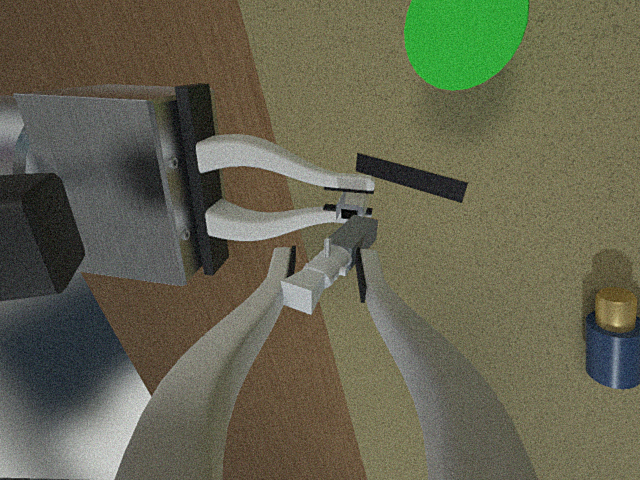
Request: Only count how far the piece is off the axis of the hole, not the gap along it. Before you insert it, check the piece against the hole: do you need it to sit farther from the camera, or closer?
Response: Farther

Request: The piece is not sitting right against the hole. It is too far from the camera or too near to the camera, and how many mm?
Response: Too near to the camera, by 2.9 mm.

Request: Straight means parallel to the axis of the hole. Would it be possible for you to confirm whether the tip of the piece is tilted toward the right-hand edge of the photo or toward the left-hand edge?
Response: It is tilted toward the right-hand edge.

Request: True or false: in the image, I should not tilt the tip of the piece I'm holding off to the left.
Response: False

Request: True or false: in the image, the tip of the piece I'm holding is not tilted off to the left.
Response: True

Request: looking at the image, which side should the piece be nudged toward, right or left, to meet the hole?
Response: left

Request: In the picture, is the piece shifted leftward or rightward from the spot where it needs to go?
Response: It's shifted rightward.

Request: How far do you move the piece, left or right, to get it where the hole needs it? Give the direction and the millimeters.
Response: 9.1 mm left
